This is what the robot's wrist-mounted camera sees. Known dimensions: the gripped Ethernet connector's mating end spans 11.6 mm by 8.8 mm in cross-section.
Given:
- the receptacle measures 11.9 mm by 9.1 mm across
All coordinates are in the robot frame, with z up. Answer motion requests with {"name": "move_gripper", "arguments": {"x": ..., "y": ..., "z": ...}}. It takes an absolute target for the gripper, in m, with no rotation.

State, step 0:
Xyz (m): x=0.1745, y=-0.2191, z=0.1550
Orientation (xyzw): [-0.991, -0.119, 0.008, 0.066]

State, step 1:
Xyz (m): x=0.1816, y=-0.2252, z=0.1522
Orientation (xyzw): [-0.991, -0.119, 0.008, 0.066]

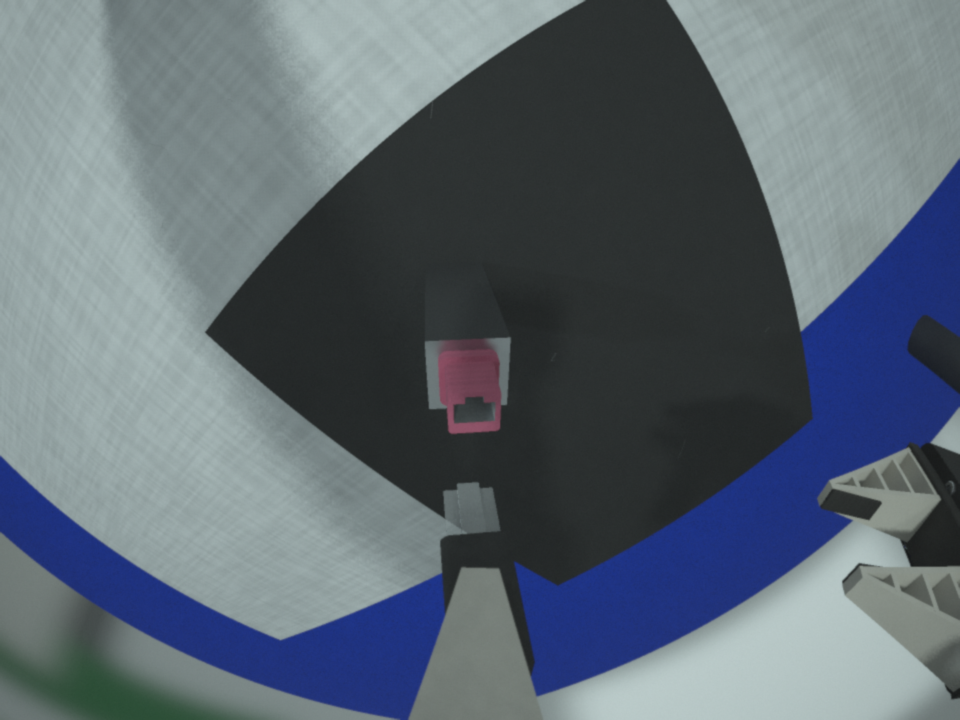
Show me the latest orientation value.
[-0.991, -0.119, 0.008, 0.066]
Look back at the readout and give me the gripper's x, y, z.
x=0.1816, y=-0.2252, z=0.1522
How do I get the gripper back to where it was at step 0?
{"name": "move_gripper", "arguments": {"x": 0.1745, "y": -0.2191, "z": 0.1550}}
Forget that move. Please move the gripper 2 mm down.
{"name": "move_gripper", "arguments": {"x": 0.1816, "y": -0.2252, "z": 0.1502}}
